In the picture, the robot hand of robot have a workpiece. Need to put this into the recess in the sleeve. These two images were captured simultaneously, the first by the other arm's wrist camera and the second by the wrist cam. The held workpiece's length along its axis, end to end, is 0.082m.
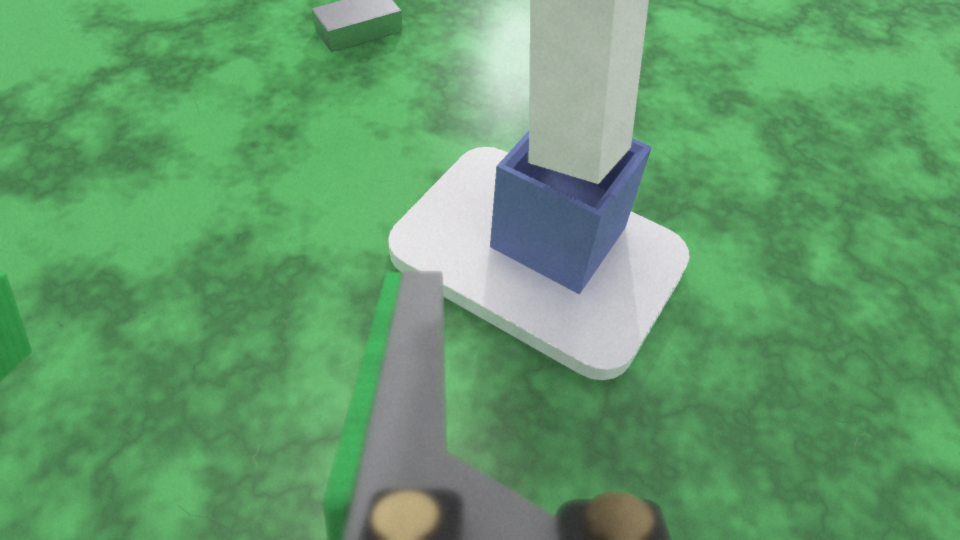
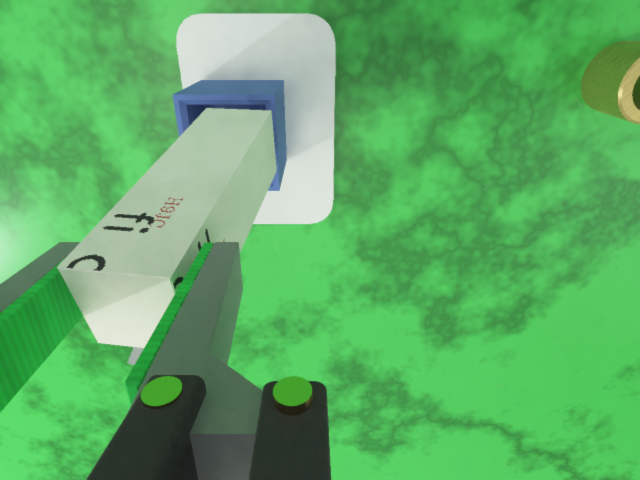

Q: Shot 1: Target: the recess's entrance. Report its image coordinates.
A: (575, 156)
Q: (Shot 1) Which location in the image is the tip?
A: (580, 155)
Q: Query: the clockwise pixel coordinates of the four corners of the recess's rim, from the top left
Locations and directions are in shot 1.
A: (557, 113), (636, 148), (595, 203), (512, 163)
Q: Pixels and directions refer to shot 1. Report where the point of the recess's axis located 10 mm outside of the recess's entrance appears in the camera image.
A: (580, 132)
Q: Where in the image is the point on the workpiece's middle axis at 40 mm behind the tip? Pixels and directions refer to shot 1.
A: (589, 24)
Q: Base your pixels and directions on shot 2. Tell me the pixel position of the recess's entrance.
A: (228, 145)
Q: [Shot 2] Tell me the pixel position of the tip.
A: (243, 140)
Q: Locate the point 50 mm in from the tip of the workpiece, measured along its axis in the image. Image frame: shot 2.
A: (189, 222)
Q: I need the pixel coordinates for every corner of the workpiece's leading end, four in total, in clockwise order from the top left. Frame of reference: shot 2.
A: (206, 107), (271, 110), (276, 170), (217, 167)
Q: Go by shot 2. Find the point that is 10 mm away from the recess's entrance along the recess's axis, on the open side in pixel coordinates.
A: (223, 152)
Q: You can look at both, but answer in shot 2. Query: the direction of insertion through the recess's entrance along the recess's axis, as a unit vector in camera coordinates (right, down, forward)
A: [0.00, -0.47, 0.88]
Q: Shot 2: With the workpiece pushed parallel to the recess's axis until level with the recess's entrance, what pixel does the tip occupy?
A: (246, 134)
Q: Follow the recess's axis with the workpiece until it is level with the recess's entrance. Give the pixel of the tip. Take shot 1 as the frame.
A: (576, 174)
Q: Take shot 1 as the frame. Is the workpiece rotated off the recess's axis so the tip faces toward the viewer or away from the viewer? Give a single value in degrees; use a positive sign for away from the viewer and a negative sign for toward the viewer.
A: -11
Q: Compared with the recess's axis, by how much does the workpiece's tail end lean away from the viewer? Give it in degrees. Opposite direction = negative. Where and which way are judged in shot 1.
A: 11
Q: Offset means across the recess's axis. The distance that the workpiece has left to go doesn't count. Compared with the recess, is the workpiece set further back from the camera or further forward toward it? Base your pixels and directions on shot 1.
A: Further forward
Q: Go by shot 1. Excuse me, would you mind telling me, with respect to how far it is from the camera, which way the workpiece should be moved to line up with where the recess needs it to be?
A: Farther from the camera
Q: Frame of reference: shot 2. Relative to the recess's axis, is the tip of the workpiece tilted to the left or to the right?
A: Right
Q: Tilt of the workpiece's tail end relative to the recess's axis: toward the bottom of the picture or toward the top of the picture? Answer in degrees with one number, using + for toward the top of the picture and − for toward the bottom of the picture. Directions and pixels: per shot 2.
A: -10
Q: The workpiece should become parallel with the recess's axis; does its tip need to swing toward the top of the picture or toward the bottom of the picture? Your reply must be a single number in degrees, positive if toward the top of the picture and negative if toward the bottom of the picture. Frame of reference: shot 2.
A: -10
